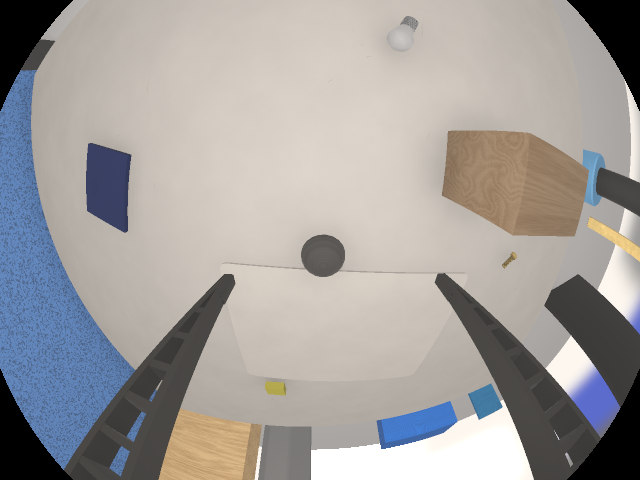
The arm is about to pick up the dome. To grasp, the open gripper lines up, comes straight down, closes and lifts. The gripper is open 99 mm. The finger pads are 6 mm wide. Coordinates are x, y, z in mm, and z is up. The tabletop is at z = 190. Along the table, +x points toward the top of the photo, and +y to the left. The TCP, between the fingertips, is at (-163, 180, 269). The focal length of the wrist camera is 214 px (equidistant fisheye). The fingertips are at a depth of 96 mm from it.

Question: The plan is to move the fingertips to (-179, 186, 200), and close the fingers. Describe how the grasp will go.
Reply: It slips out as the fingers close.

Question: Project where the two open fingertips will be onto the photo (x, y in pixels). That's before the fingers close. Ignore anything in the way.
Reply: (260, 245) and (385, 246)
